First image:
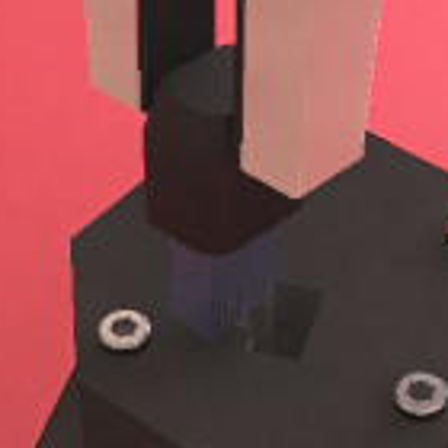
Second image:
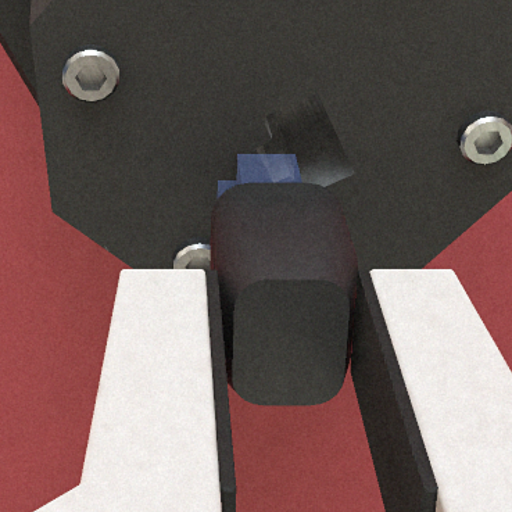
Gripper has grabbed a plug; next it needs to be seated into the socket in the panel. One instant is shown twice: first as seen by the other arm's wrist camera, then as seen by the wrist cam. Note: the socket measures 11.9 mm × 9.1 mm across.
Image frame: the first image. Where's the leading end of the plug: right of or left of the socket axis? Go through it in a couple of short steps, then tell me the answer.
Tip at (223, 307), socket at (285, 320)
Gap along the axis ≈ 2.8 mm
Pushed straight in, it lands at (224, 322)
Its miss has a component of 61.3 px left
Scale that way ≈ 8.12 px/mm
Offset = 61.3 / 8.12 = 7.5 mm
Answer: Left
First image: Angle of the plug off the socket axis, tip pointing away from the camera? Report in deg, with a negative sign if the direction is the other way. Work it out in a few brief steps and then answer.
If it were straight, the plug would be seen about 43° from end-on
It's seen about 50° from end-on
Its back end leans 50 - 43 = 7° away from the camera, so its tip points toward the camera
Answer: -7
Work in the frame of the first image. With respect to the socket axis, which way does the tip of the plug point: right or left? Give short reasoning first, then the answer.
Tip at (223, 307)
30 mm back along its center line: (226, 102)
If it were straight, that would be at (215, 123)
The difference has a component of 10.8 px right
At about 9.0 px/mm, that's 10.8 / 9.0 = 1.2 mm
Its back end leans asin(1.2 / 30) = 2° that way, so its tip points left
Answer: Left
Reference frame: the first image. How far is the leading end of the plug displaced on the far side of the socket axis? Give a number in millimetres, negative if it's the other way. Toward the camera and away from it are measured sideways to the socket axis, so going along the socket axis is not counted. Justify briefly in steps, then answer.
The first image: tip at (223, 307), socket at (285, 320)
The second image: tip at (264, 199), socket at (309, 146)
Let g be the gap along the axis, d the offset away from the first image's camera, and s the offset to the right in the first image
s ≈ -7.5 mm
In the first image it looks 1.6 mm out along the axis: 0.67 g + 0.74 d + 0.02 s = 1.6
In the second image it looks 4.2 mm out along the axis: 0.5 g - 0.79 d - 0.36 s = 4.2
Solving: g = 2.8 mm, d = -0.1 mm
Answer: -0.1
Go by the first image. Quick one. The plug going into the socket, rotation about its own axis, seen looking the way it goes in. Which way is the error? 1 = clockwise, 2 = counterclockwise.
1
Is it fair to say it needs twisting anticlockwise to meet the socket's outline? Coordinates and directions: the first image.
Yes
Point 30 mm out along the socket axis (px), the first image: (284, 139)
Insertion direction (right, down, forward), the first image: [0.00, 0.71, 0.70]
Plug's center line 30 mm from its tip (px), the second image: (287, 327)
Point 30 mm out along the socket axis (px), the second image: (356, 294)
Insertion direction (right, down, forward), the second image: [-0.06, -0.54, 0.84]
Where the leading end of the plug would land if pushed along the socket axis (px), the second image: (261, 187)
